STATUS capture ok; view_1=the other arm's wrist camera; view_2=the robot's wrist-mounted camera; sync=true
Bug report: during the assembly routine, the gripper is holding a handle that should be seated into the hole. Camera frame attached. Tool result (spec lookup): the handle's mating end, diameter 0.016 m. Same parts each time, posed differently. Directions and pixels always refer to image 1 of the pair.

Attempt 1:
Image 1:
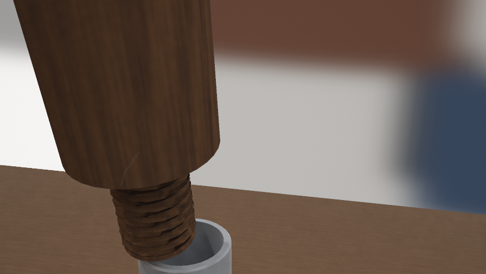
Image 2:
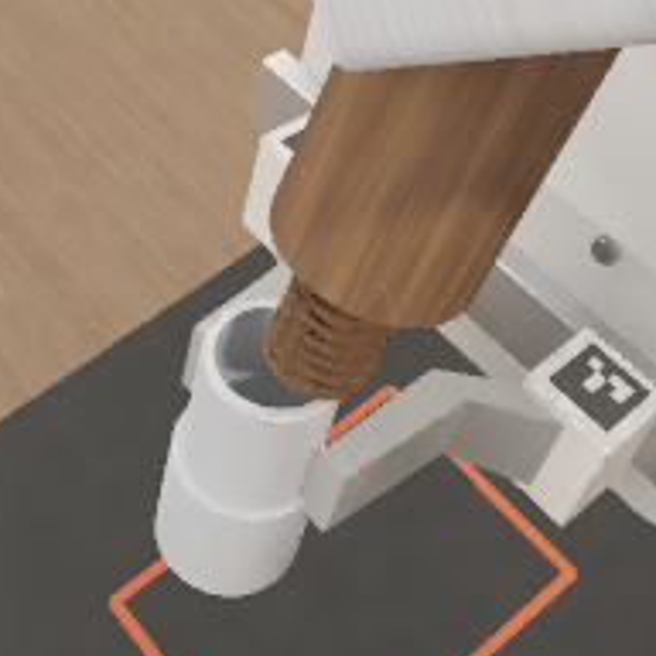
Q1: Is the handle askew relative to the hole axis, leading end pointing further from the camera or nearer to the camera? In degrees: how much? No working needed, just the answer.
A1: Further, 10°
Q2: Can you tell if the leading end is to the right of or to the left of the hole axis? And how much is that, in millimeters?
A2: Left, 5.2 mm
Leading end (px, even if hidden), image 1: (160,235)
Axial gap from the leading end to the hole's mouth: 2.9 mm

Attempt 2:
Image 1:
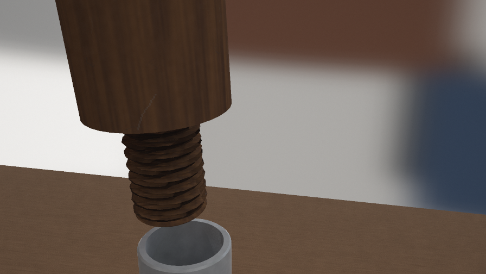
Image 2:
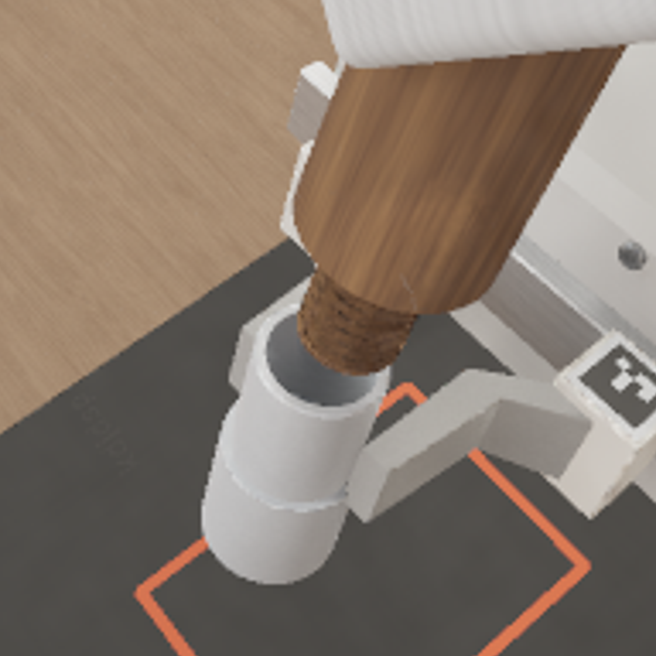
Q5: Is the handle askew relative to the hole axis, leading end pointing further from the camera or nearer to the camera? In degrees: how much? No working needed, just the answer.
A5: Further, 4°
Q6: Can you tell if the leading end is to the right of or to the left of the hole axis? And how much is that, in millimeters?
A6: Left, 2.5 mm
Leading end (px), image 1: (171,207)
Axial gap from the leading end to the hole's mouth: 8.6 mm
